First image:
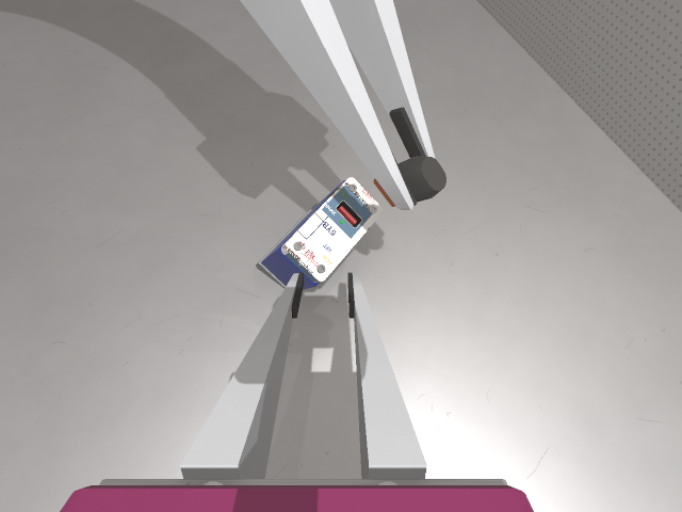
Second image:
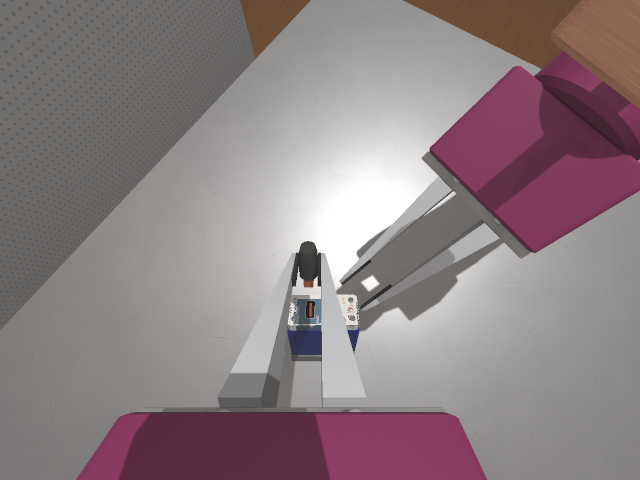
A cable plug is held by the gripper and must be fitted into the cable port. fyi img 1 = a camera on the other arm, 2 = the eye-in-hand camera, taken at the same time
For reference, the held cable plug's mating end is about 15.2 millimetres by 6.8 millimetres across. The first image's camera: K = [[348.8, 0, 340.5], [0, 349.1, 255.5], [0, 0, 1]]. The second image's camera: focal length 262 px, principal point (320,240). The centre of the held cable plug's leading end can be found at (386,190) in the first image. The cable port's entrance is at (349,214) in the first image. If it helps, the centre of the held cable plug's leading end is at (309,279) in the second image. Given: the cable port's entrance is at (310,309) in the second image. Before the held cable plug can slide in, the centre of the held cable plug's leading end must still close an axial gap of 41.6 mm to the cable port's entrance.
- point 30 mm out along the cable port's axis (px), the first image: (374,197)
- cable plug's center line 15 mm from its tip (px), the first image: (408,182)
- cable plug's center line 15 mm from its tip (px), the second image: (308,264)
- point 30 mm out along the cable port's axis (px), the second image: (309,288)
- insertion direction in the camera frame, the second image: [0.00, 0.69, 0.72]
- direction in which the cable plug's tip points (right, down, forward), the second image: [0.00, 0.80, 0.60]
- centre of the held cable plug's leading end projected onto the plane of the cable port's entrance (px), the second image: (310,309)
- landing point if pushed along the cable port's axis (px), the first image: (348,214)
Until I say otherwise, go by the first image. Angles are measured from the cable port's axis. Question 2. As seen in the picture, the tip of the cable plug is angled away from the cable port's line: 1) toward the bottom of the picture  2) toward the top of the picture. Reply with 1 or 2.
2
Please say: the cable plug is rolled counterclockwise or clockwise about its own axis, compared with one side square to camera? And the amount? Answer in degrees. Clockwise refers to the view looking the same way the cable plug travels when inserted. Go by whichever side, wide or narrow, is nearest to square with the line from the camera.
24.4° counterclockwise
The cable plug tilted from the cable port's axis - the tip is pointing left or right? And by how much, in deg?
6.9° left
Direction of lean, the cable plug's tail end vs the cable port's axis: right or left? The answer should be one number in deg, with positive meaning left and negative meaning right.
-6.9
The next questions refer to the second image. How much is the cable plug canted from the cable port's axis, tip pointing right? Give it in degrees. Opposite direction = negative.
-0.6
